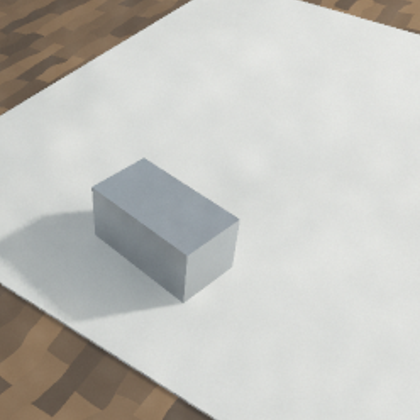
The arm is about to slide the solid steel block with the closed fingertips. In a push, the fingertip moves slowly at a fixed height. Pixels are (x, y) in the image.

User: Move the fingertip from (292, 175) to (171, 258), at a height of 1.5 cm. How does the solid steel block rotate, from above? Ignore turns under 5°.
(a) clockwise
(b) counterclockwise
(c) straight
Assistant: a

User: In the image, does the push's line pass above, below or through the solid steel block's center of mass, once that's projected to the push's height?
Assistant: Below it

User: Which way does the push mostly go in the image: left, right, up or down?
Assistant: left
